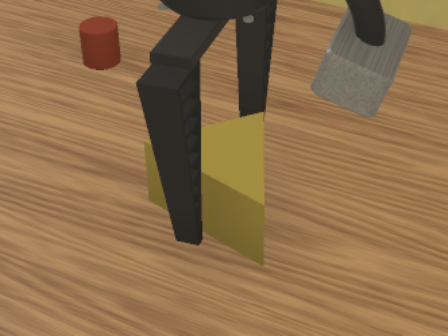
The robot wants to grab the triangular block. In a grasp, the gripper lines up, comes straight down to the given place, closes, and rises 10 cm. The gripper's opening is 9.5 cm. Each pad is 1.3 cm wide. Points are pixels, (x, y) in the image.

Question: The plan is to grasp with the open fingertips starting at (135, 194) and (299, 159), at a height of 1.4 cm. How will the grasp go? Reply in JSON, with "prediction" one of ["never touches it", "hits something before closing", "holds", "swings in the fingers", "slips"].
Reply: {"prediction": "holds"}
